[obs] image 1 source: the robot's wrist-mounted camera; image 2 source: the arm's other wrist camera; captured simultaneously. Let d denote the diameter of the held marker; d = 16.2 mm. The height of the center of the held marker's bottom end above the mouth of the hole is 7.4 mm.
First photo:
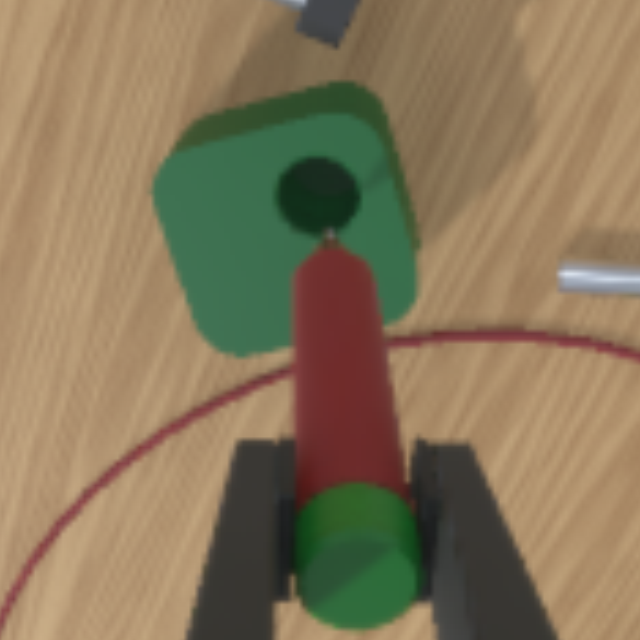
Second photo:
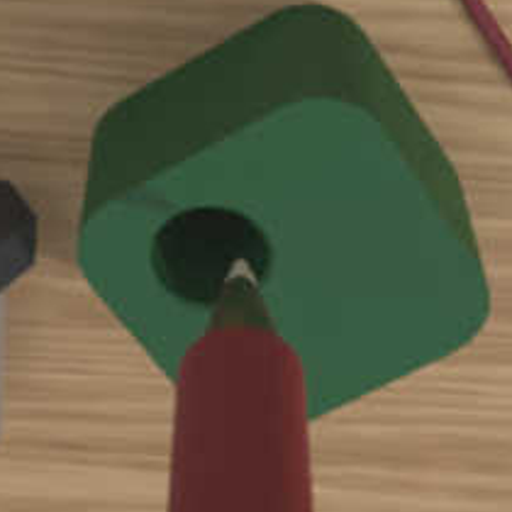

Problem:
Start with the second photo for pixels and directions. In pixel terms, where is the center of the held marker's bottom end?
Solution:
[240, 264]

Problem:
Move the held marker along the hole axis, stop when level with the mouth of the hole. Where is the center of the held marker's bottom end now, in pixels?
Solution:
[240, 235]

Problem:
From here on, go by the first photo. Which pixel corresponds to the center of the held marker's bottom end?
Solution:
[328, 234]

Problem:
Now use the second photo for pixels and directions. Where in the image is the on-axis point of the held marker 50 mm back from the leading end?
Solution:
[240, 483]

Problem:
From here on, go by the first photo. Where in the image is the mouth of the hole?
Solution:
[318, 197]

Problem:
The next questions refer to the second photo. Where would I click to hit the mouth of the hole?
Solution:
[208, 259]

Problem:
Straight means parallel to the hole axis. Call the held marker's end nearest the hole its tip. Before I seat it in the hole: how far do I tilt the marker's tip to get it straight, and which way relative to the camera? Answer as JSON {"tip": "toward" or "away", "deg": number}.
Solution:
{"tip": "toward", "deg": 6}

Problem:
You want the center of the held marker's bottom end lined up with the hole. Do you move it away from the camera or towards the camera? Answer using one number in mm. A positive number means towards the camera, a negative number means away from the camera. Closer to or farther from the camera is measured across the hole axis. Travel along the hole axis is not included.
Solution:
-4

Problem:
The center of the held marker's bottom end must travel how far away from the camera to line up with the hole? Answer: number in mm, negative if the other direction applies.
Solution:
4

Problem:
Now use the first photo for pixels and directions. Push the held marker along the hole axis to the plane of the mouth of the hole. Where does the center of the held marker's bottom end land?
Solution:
[331, 222]

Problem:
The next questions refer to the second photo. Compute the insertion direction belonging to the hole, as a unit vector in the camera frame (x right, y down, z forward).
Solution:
[0.00, -0.51, 0.86]

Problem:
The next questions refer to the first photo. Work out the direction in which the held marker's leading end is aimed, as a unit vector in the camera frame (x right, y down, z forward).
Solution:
[0.01, -0.45, 0.90]

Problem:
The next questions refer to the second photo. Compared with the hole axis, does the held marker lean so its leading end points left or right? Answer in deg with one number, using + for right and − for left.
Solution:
1

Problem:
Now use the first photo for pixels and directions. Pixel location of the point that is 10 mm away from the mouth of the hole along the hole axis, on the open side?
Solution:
[314, 212]
